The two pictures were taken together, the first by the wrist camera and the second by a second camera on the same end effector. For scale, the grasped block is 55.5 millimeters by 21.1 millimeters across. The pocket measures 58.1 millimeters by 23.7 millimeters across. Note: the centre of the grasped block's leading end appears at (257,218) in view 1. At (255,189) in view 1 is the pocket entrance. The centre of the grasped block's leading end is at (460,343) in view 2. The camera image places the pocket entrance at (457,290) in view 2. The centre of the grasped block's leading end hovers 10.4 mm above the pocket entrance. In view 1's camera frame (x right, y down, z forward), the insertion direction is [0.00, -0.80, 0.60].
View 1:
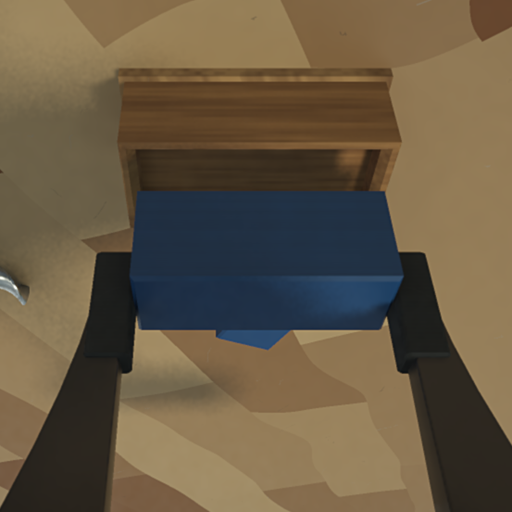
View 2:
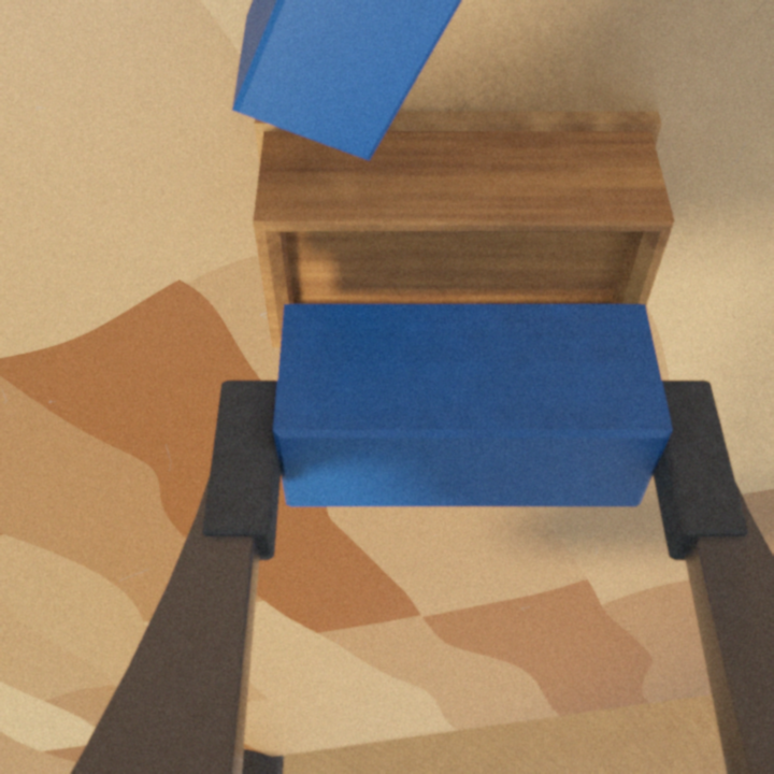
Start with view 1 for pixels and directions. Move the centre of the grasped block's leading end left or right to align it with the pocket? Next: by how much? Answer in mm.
0 mm

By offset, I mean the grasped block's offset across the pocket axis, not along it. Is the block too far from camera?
No

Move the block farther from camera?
Yes
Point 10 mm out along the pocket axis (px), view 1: (257,220)
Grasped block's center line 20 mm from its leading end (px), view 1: (262,288)
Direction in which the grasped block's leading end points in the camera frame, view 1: [0.00, -0.80, 0.60]
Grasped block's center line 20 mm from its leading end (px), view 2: (466,446)
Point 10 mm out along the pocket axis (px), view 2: (460,336)
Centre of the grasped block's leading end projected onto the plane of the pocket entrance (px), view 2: (457,295)
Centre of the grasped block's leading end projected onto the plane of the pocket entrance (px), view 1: (255,186)
